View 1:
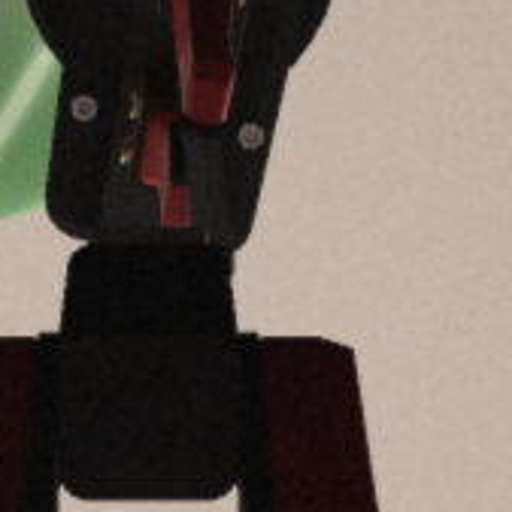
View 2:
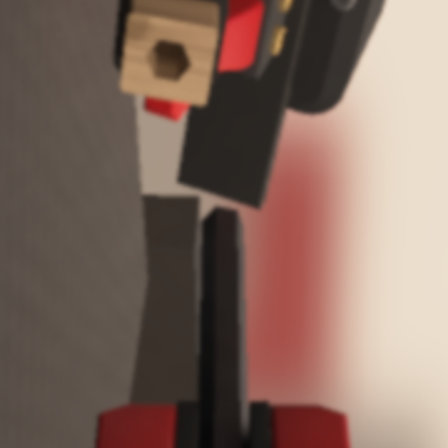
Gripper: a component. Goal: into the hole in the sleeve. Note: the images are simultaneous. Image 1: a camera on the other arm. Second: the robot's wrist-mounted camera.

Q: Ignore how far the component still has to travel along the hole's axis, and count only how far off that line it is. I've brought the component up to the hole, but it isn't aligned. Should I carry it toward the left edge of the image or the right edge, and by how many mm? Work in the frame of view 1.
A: The left edge, 6.6 mm
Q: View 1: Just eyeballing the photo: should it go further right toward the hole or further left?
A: It should go further left.
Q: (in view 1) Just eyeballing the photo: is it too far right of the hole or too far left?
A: It's too far right.
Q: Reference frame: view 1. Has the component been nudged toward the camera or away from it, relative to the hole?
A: Away from it
